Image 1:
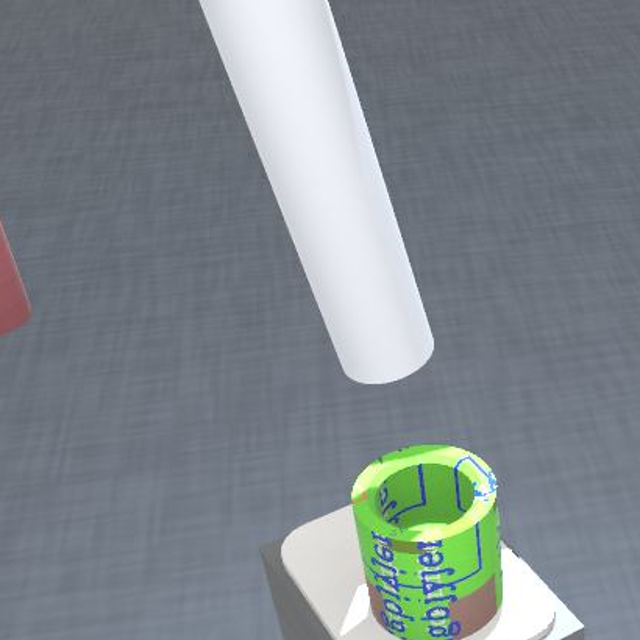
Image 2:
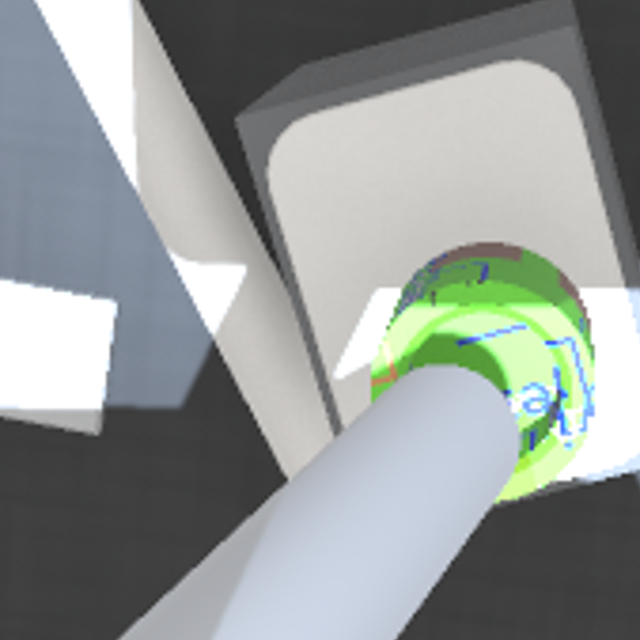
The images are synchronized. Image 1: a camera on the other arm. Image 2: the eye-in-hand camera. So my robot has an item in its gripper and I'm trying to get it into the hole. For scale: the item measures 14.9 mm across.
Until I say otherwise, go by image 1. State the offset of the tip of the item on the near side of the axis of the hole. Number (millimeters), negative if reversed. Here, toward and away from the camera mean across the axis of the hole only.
-1.5

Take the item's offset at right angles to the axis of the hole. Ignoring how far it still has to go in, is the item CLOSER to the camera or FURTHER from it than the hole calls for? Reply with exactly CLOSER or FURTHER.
FURTHER

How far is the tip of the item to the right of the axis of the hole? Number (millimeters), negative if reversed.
-3.0

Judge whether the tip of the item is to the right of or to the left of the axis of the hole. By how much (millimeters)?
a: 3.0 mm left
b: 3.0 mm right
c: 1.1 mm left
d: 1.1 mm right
a

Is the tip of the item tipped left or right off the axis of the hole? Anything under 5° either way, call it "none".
Right

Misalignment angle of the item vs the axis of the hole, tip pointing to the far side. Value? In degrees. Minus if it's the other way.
+1

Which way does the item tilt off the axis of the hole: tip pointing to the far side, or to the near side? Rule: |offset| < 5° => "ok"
ok
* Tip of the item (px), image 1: (388, 353)
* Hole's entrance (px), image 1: (424, 490)
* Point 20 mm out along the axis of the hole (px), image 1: (413, 398)
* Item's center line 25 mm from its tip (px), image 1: (339, 215)
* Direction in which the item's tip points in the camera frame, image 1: [0.18, 0.71, 0.69]
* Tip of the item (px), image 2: (445, 438)
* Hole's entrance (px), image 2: (483, 393)
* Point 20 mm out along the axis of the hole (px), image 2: (477, 437)
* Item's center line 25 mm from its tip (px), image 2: (384, 508)
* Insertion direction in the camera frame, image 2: [-0.02, -0.31, 0.95]
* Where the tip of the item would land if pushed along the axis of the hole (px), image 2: (458, 375)
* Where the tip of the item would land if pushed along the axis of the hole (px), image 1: (406, 487)
